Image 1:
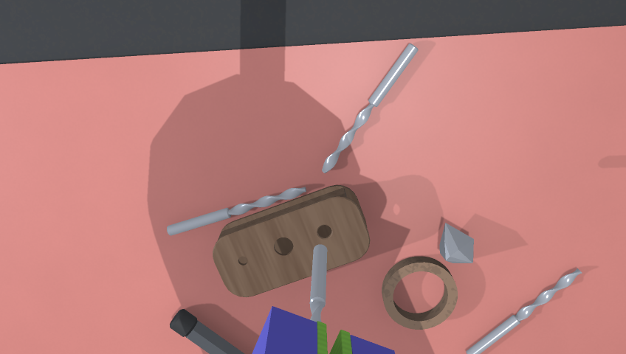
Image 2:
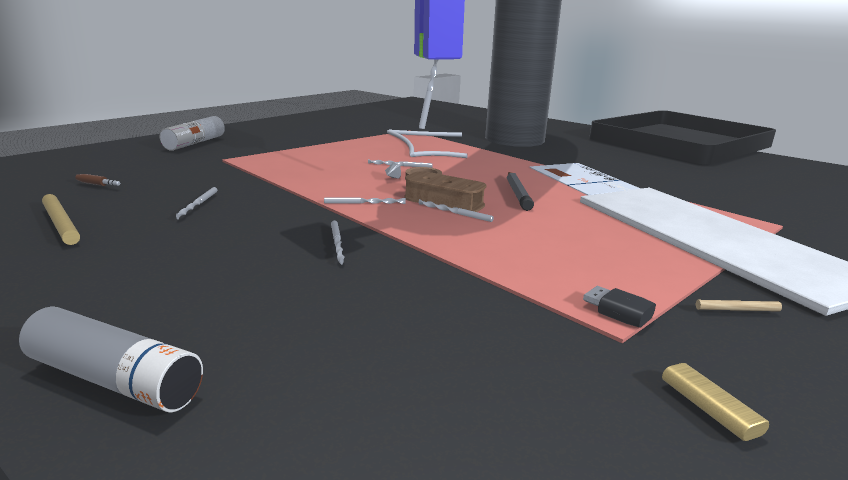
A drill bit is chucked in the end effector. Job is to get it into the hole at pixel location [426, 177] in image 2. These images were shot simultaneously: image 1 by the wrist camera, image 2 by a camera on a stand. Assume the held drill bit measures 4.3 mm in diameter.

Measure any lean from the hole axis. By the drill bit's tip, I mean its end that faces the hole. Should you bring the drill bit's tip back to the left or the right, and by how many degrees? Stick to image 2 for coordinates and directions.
The right, 10°
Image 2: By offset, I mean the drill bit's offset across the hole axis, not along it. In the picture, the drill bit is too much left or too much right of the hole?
Too much left
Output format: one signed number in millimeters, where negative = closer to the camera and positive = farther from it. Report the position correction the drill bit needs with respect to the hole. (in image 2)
6.9
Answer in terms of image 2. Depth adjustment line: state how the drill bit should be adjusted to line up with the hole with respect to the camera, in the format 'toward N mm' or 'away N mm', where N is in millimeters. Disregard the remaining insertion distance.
away 6.9 mm
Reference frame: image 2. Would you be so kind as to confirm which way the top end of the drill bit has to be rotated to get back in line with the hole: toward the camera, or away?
Toward
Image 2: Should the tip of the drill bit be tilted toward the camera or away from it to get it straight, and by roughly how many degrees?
Away from the camera, 6°
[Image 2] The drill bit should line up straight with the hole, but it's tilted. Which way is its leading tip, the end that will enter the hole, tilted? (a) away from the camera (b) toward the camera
b
